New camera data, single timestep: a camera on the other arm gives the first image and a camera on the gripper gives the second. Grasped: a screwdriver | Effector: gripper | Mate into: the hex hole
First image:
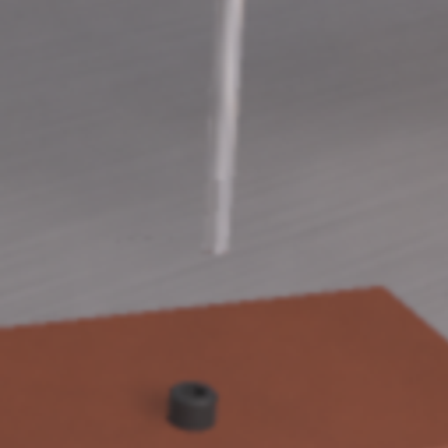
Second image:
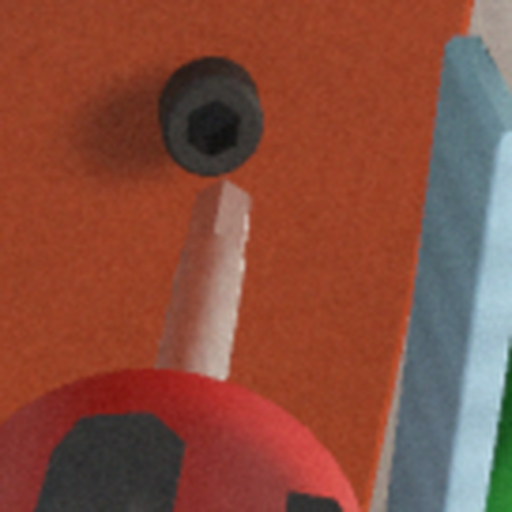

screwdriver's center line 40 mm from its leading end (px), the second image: (167, 489)

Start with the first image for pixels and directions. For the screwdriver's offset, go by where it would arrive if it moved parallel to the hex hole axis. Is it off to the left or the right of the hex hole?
right

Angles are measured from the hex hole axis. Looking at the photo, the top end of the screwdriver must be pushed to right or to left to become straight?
right

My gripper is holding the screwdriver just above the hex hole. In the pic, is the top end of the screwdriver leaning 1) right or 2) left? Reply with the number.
2
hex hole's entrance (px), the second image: (213, 128)

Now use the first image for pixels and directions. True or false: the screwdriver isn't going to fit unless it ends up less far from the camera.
True

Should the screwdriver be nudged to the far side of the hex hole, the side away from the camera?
No
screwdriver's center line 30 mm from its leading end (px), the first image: (228, 22)
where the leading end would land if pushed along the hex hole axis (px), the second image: (198, 101)
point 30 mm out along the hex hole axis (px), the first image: (215, 179)
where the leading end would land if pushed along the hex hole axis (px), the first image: (201, 385)

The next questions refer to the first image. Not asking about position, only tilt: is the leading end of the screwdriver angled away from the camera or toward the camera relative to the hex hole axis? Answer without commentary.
toward

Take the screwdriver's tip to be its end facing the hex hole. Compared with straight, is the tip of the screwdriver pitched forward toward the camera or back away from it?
The tip is pitched forward toward the camera.
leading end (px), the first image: (215, 251)
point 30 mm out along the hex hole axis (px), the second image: (254, 310)
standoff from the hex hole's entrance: 19.3 mm
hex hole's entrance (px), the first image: (194, 390)

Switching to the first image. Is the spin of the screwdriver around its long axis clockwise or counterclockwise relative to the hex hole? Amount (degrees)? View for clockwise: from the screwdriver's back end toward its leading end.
counterclockwise, 4°

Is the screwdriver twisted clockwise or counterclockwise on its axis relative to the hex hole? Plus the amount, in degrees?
counterclockwise, 4°
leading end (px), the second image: (222, 208)
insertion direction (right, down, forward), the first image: [-0.08, 0.94, 0.33]

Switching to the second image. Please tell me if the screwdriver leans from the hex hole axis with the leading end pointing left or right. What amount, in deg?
right, 7°

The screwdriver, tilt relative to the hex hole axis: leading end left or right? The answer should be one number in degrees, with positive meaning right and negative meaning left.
7
